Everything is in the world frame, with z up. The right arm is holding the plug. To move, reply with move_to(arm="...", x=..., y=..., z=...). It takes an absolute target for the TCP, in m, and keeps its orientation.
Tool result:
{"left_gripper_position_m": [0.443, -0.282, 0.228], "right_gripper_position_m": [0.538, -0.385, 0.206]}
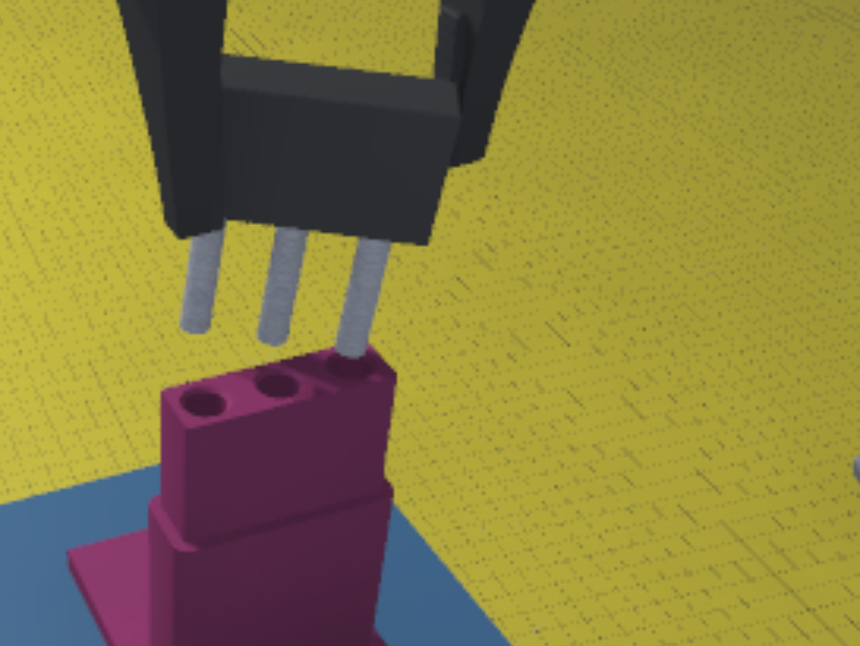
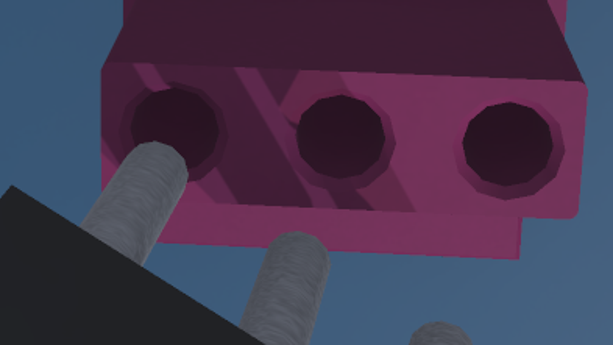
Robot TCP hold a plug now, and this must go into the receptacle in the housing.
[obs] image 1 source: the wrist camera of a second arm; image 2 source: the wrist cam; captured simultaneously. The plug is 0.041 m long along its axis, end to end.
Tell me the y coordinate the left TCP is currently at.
-0.282 m
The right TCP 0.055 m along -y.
move_to(arm="right", x=0.538, y=-0.440, z=0.206)
